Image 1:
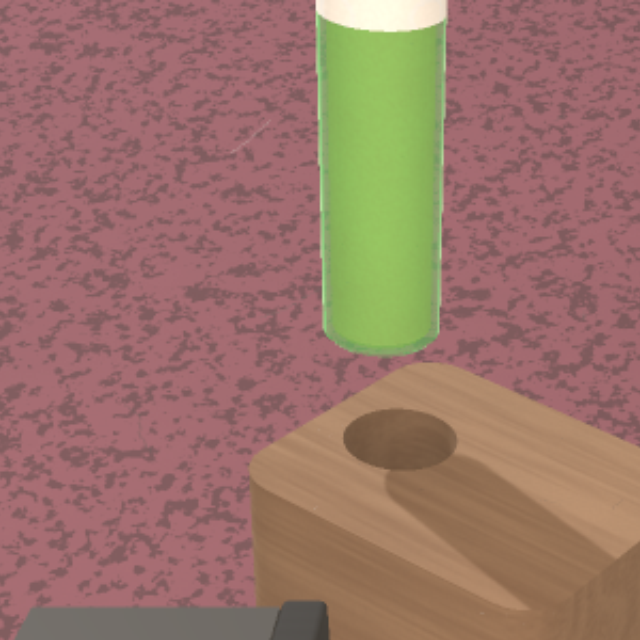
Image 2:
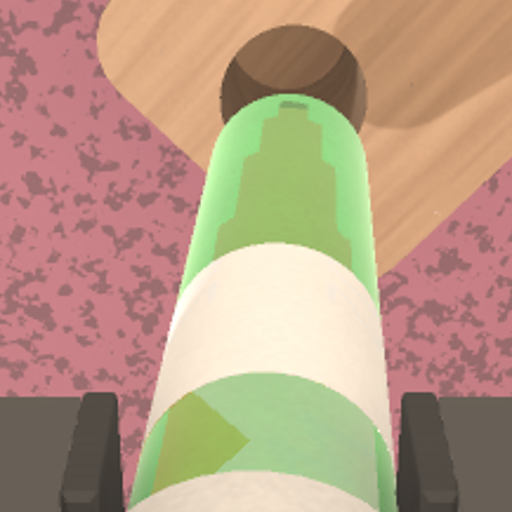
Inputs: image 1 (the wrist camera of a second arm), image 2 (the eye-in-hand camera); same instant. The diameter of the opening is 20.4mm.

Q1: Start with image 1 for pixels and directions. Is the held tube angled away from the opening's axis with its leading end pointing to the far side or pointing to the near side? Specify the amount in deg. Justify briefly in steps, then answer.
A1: If it were straight, the held tube would be seen about 61° from end-on
It's seen about 63° from end-on
Its back end leans 63 - 61 = 2° to the far side, so its leading end points to the near side
Answer: near side, 2 degrees
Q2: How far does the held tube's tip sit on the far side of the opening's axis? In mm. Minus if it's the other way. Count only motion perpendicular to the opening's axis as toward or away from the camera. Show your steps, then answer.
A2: Image 1: leading end at [381, 332], opening at [400, 439]
Image 2: leading end at [288, 170], opening at [293, 101]
Let g be the gap along the axis, d the offset away from image 1's camera, and s the offset to the right in image 1
s ≈ -3.5 mm
In image 1 it looks 17.8 mm out along the axis: 0.85 g + 0.53 d = 17.8
In image 2 it looks -1.3 mm across the axis (right is positive): -0.98 d + 0.18 s = -1.3
Solving: g = 20.5 mm, d = 0.7 mm
Answer: 0.7
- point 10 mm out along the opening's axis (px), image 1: [401, 389]
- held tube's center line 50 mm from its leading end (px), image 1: [381, 32]
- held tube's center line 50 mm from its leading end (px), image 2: [277, 330]
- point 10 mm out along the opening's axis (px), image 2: [295, 120]
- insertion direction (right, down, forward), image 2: [0.00, -0.52, 0.85]
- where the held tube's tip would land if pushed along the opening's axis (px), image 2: [285, 126]
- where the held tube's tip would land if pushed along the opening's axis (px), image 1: [380, 436]
